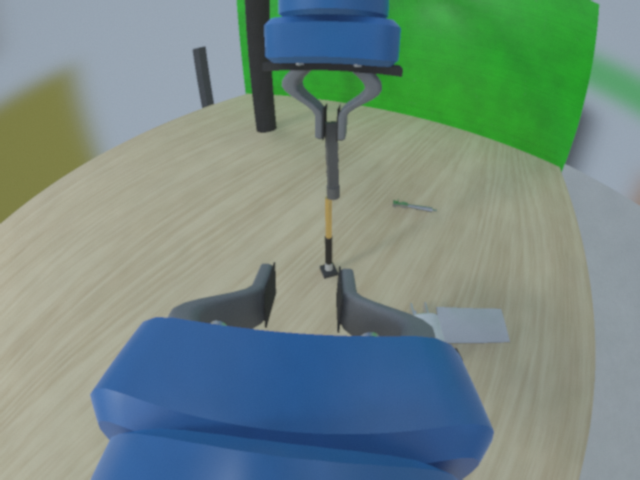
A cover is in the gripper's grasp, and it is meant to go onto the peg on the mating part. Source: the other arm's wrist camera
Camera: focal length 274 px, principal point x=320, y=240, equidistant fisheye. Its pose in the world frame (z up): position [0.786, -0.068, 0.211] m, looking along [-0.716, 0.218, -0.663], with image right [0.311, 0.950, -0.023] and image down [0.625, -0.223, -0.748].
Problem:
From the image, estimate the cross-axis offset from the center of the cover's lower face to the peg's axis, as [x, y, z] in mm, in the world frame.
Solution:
[-1.4, -3.8, 0.0]
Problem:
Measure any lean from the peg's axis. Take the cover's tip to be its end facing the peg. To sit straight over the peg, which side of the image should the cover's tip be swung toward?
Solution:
Left
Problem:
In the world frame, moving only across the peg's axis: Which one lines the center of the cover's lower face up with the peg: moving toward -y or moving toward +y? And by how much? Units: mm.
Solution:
-y, 3.8 mm
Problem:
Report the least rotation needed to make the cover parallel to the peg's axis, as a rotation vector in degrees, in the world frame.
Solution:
[-1, 1, 0]
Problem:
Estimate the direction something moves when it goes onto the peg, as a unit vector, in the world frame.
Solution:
[0.00, 0.00, -1.00]
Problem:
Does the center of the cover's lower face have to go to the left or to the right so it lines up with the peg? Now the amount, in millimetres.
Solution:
Left, 4.0 mm
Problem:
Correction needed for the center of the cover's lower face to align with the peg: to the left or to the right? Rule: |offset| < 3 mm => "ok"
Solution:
Left
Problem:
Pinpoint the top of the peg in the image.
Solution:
x=328, y=197
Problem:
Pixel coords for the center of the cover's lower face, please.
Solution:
x=333, y=196
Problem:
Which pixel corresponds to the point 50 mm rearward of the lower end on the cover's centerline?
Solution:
x=331, y=138
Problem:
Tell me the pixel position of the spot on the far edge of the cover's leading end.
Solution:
x=333, y=193
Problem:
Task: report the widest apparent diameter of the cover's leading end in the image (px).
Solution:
13 px
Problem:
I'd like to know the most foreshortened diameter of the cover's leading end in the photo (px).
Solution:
7 px
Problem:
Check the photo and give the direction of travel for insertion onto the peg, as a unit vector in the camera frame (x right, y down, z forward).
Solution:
[0.02, 0.75, 0.66]
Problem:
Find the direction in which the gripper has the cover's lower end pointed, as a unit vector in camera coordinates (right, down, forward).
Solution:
[0.05, 0.76, 0.65]
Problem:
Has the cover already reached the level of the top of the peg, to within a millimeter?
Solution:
Yes
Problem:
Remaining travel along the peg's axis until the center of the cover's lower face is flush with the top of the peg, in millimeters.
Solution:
0.6 mm
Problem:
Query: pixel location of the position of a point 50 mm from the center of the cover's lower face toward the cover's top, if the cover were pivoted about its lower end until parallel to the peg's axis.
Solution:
x=333, y=138
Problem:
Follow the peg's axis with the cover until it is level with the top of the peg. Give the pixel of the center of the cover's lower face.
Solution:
x=333, y=197
